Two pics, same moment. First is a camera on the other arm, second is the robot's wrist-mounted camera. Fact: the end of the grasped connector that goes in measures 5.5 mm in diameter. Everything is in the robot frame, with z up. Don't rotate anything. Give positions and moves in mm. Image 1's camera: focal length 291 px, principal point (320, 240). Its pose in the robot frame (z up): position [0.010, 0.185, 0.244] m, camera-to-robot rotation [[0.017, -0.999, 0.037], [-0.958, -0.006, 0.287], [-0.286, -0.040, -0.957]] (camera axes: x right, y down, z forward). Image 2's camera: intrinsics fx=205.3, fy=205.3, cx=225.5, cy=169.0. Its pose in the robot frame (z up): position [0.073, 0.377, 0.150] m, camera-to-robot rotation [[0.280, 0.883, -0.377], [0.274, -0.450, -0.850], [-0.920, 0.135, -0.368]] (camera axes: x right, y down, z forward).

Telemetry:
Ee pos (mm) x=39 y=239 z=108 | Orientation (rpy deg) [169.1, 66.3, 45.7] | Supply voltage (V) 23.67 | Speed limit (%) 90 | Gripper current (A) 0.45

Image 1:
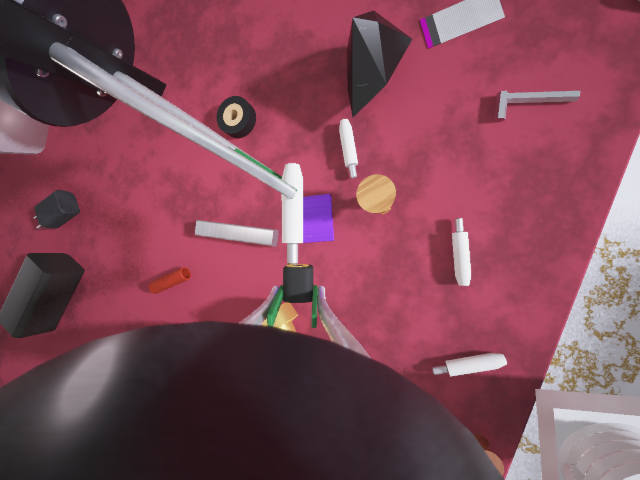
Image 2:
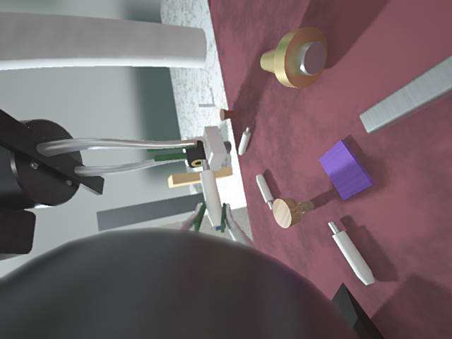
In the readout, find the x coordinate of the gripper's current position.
39
